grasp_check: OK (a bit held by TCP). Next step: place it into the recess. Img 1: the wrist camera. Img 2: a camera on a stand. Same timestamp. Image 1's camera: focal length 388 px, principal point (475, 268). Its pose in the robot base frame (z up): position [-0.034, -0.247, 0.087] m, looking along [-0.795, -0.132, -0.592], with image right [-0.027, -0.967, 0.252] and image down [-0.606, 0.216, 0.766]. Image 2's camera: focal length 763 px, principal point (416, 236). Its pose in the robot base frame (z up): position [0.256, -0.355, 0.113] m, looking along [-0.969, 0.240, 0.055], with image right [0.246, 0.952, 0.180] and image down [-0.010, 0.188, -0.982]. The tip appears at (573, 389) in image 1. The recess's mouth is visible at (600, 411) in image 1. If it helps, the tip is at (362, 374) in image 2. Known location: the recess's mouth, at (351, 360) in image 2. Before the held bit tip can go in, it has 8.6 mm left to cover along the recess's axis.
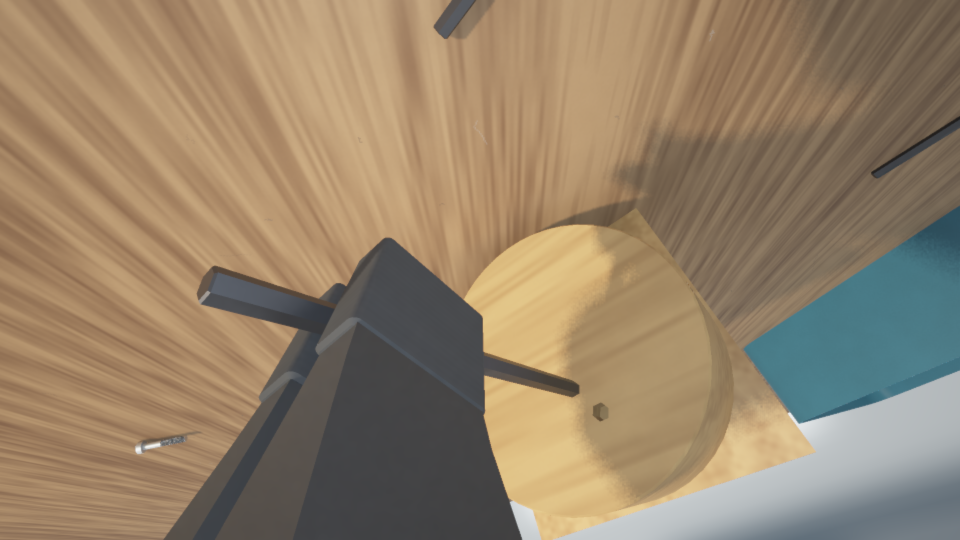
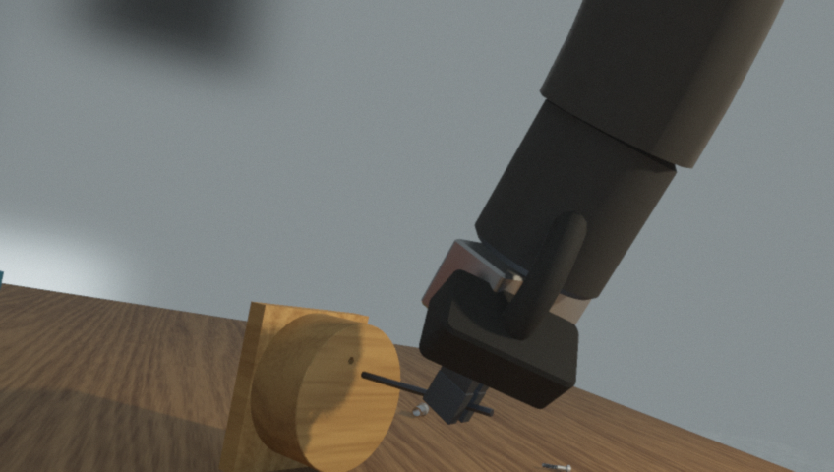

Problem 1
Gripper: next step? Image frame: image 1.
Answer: Turn the bit 2.7° clockwise, as seen from its back end. Shift the bit 3.5 mm toward the bottom of the picture and 3.8 mm toward the viewer. Then push it straight in.
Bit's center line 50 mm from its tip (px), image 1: (420, 345)
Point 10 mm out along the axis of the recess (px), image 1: (583, 408)
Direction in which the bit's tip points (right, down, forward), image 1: [0.61, 0.35, 0.71]
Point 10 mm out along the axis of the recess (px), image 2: (365, 365)
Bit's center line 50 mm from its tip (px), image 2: (442, 398)
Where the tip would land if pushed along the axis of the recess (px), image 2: (350, 370)
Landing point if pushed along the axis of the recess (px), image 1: (588, 393)
